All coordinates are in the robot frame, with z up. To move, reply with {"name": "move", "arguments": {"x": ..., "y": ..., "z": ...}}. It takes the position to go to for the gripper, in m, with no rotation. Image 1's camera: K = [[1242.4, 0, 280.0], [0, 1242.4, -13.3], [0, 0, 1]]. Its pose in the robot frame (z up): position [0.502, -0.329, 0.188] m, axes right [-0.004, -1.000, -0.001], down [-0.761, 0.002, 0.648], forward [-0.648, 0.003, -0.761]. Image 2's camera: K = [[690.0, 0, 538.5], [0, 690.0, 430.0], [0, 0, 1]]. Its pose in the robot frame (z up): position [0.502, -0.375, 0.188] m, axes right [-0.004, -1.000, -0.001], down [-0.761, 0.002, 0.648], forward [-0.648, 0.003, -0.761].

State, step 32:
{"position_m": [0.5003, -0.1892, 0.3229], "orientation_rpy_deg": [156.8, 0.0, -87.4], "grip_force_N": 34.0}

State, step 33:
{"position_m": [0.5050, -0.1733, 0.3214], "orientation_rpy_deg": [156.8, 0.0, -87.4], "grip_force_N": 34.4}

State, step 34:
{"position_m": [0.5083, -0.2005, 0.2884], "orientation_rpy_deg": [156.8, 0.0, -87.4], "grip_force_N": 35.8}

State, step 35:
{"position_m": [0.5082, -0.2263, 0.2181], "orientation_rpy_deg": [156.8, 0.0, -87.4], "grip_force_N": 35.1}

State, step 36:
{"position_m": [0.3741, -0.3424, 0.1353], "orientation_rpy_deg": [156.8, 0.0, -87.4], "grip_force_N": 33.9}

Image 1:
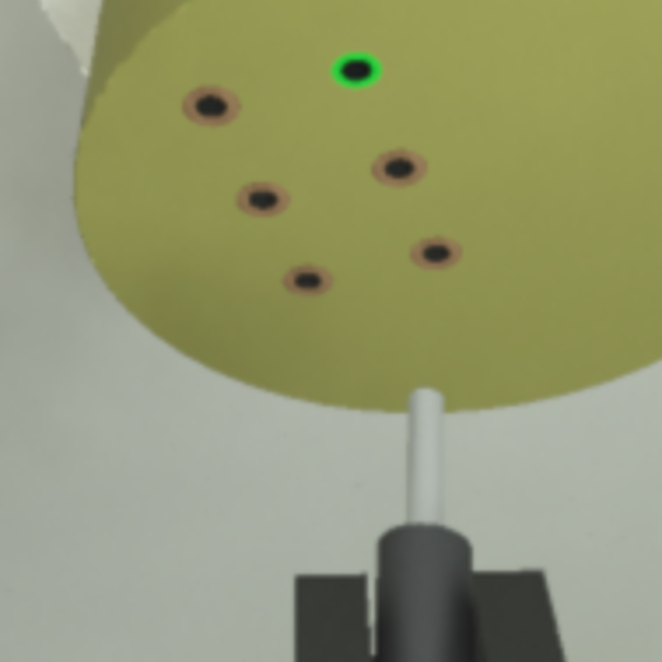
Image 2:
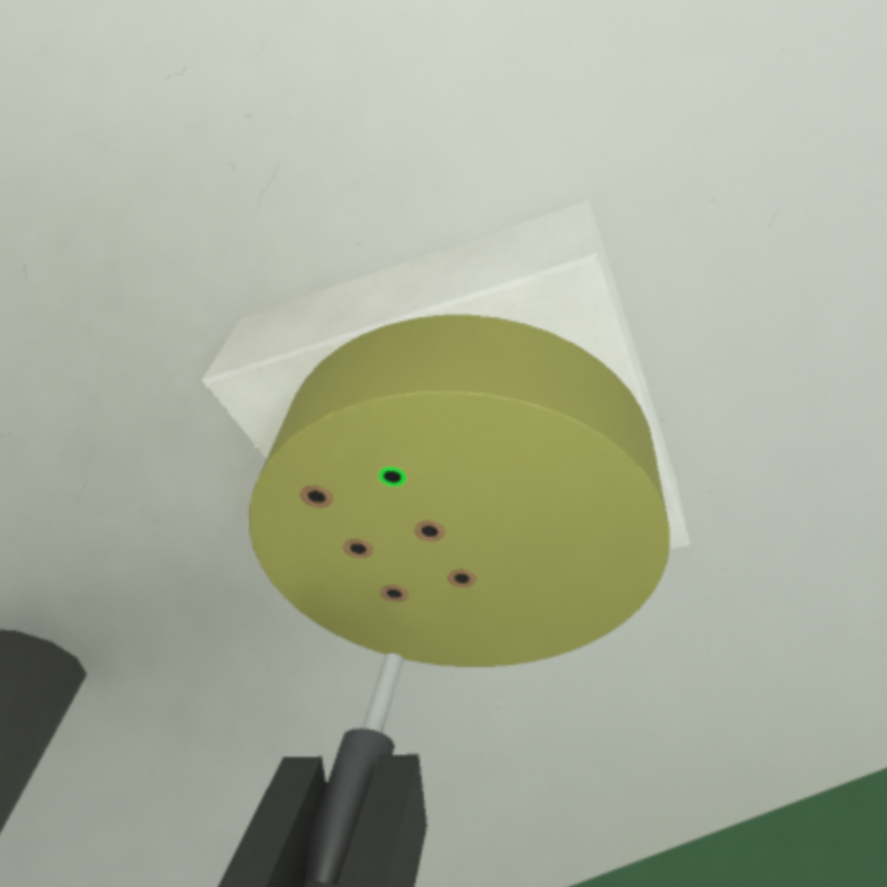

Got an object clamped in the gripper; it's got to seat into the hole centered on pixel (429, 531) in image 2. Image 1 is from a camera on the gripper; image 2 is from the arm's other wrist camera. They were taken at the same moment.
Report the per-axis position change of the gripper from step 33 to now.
[-0.1309, -0.1691, -0.1861]
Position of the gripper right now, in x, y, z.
[0.3741, -0.3424, 0.1353]
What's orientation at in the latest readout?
[156.8, 0.0, -87.4]
